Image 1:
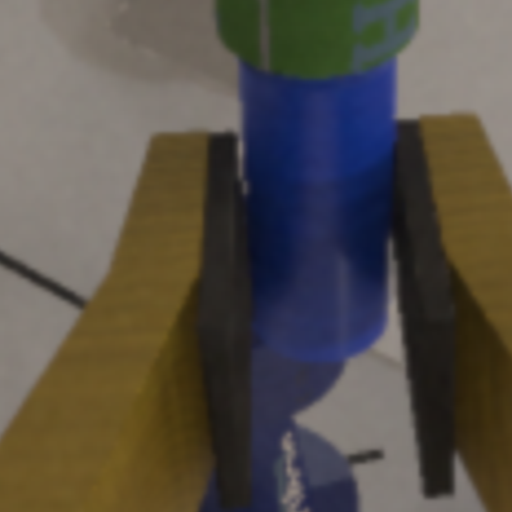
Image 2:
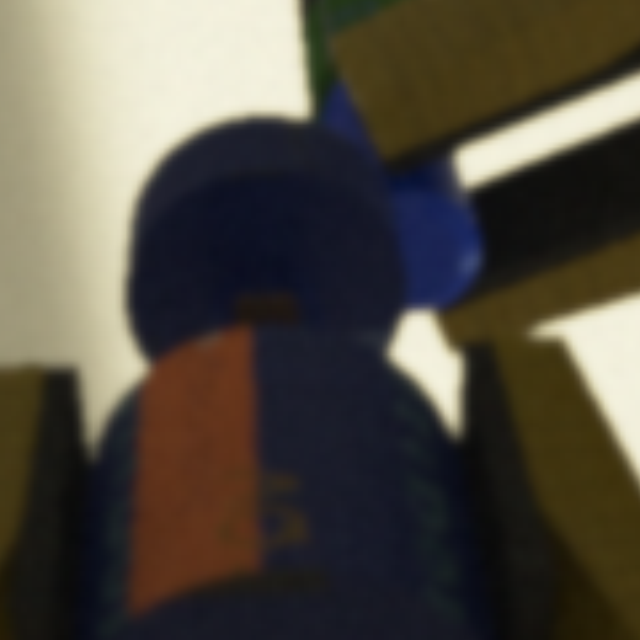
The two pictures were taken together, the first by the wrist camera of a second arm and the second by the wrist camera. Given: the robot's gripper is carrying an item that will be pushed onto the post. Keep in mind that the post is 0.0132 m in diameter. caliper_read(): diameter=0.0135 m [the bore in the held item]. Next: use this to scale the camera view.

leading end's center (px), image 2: (261, 238)
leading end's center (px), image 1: (232, 265)
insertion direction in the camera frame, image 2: [0.01, -0.64, 0.77]
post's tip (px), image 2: (411, 264)
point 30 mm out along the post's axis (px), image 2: (446, 446)
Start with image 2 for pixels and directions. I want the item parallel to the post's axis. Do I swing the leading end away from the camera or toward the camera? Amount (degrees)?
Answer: 0.0°
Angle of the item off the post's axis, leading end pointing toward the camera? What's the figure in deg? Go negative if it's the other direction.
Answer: 0.0
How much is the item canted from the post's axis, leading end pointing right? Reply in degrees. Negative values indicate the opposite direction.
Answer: 0.0
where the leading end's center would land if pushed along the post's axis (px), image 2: (261, 227)
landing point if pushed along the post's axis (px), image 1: (231, 249)
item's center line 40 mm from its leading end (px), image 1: (248, 505)
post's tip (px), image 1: (320, 327)
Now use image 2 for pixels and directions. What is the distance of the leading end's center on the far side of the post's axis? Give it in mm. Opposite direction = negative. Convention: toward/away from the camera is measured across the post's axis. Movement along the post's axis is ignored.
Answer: -6.1
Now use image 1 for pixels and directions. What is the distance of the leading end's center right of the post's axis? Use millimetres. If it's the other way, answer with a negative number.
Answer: -8.6
